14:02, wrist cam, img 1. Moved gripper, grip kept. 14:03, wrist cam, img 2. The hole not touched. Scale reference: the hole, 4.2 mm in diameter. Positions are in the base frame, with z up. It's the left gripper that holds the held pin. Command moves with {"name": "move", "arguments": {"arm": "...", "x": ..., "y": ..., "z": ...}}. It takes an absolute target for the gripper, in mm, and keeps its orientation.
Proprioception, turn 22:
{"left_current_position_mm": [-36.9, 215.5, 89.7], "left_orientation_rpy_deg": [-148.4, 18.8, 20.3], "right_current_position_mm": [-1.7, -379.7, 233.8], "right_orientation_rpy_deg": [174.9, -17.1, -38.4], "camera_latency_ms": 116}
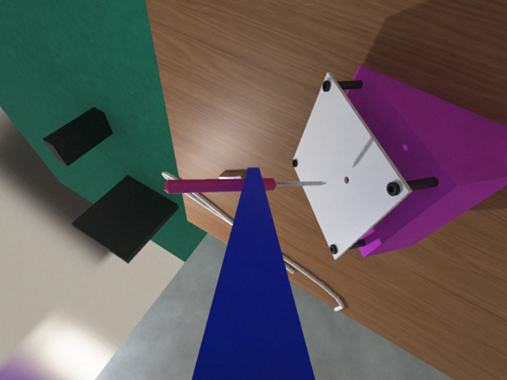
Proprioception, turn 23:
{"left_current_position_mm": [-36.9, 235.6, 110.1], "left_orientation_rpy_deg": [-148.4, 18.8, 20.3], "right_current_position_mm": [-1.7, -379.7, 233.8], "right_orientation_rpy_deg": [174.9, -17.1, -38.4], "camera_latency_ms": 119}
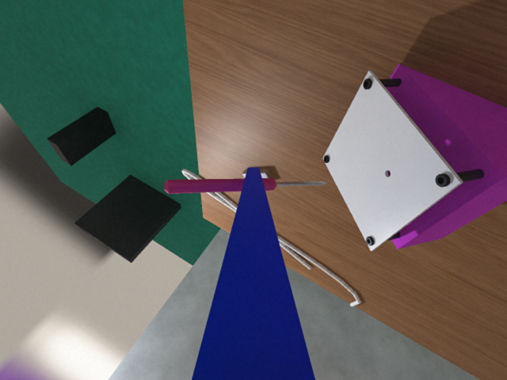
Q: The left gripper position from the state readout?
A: [-36.9, 235.6, 110.1]

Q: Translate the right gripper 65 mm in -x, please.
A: {"name": "move", "arguments": {"arm": "right", "x": -66.7, "y": -379.7, "z": 233.8}}

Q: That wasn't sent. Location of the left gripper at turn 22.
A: [-36.9, 215.5, 89.7]

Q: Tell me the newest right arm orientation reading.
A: [174.9, -17.1, -38.4]
